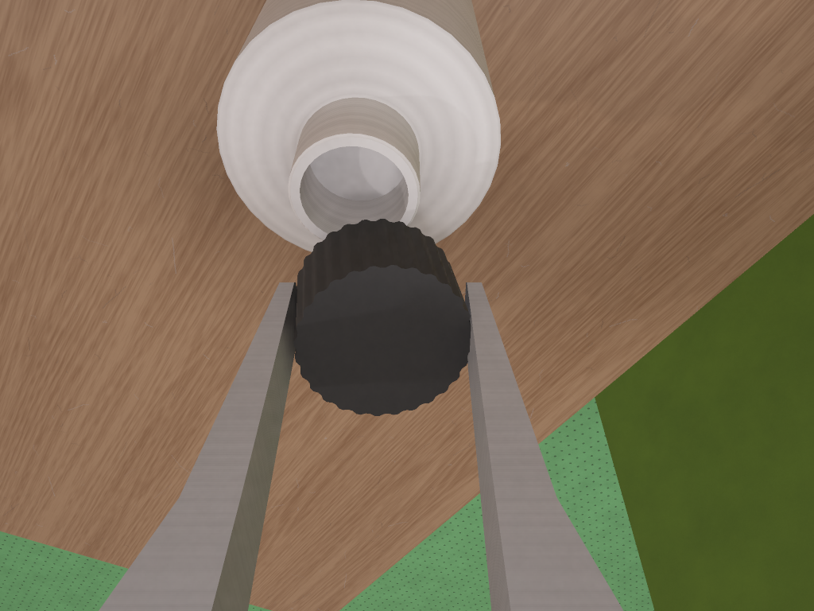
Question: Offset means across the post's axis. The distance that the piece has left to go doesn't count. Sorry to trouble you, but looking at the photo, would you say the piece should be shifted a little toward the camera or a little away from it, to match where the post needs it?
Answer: toward

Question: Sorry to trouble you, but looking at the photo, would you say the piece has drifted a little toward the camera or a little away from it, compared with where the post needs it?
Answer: away

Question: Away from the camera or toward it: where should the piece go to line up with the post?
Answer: Toward it

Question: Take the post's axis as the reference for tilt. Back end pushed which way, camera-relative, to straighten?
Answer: Away from the camera.

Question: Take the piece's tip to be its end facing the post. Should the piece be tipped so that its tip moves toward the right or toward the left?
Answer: Its tip should move toward the right.

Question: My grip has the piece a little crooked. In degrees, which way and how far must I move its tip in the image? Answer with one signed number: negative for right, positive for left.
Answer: -6°

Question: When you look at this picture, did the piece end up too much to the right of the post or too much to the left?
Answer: right

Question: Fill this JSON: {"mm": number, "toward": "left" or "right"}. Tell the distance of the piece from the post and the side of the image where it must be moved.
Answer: {"mm": 5.1, "toward": "left"}
